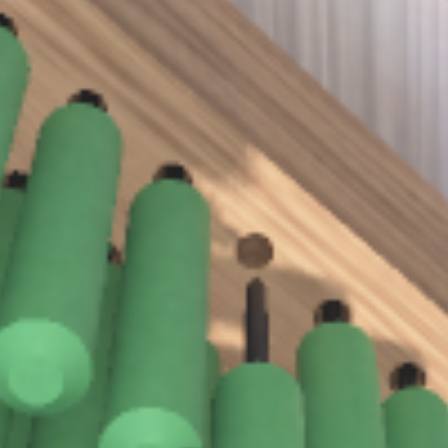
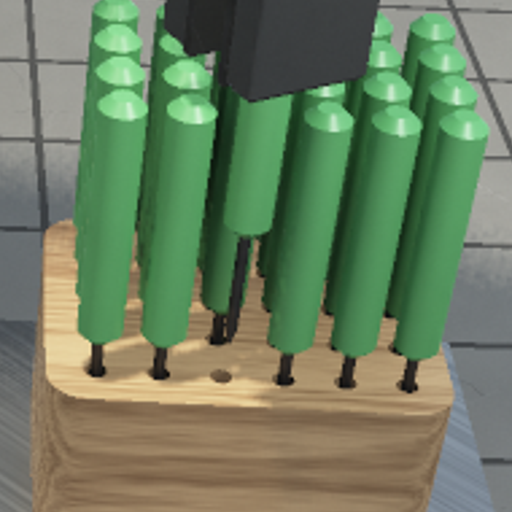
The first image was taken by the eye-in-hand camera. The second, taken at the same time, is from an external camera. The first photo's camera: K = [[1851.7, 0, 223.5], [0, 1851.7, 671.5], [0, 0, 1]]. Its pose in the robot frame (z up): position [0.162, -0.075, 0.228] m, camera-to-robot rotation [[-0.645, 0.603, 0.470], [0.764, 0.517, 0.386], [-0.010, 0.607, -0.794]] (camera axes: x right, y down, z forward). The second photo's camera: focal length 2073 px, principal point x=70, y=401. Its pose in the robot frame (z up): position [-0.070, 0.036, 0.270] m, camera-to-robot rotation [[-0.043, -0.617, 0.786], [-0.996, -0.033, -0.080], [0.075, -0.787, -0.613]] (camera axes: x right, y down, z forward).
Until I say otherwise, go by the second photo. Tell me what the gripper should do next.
It's lined up and straight, so slide it straight in.
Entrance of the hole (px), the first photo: x=254, y=251
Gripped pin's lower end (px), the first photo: x=256, y=277
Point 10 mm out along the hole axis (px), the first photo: x=254, y=293
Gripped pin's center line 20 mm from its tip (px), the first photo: x=256, y=371
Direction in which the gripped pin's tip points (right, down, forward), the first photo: [0.01, -0.61, 0.79]
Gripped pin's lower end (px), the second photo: x=228, y=344
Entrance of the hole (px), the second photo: x=220, y=376
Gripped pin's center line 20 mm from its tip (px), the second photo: x=243, y=250
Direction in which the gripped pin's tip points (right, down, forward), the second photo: [-0.08, 0.79, 0.61]
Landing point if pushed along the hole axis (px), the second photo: x=223, y=379
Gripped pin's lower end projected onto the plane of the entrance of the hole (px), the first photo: x=255, y=244
